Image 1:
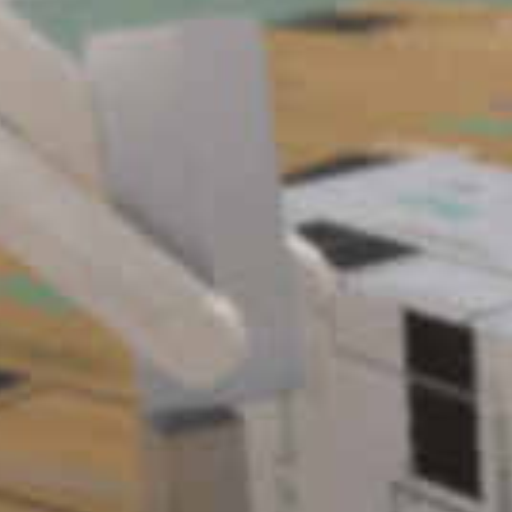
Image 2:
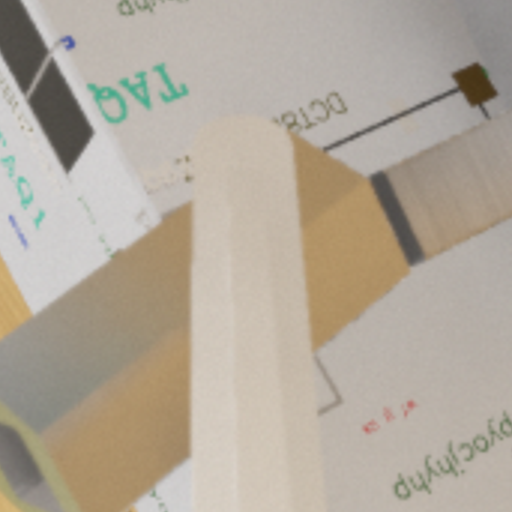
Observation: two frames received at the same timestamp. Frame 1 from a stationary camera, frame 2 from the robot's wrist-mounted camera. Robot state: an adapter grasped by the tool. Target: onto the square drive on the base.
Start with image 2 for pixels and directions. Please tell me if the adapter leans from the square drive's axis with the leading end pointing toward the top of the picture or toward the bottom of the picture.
Up

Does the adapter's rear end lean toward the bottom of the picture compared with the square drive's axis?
Yes

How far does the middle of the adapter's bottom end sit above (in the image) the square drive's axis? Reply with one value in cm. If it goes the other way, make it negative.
+0.26

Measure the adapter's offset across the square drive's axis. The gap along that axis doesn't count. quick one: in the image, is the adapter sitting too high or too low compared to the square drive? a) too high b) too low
a

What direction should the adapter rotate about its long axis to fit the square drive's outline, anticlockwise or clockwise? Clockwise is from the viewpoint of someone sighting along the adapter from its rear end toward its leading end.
Anticlockwise

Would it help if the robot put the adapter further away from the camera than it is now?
No

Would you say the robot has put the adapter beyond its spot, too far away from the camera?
Yes
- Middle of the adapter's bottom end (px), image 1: x=221, y=393
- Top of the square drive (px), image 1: x=188, y=416
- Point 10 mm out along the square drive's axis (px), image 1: x=181, y=327
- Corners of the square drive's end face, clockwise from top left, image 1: x=131, y=413, x=211, y=396, x=246, y=419, x=165, y=437
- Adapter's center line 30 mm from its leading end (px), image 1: x=181, y=114
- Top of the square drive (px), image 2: x=380, y=225
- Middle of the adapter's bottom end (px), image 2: x=332, y=218
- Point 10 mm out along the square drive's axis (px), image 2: x=298, y=265
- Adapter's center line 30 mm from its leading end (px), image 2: x=99, y=400
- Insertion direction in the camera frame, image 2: [0.82, -0.35, 0.46]
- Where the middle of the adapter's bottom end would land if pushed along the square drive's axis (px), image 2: x=354, y=207
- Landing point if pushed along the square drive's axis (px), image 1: x=223, y=417

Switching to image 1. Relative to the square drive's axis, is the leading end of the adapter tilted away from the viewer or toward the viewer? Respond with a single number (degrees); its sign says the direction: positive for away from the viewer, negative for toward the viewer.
-10

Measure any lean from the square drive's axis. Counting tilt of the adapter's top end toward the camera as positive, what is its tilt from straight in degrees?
-10°
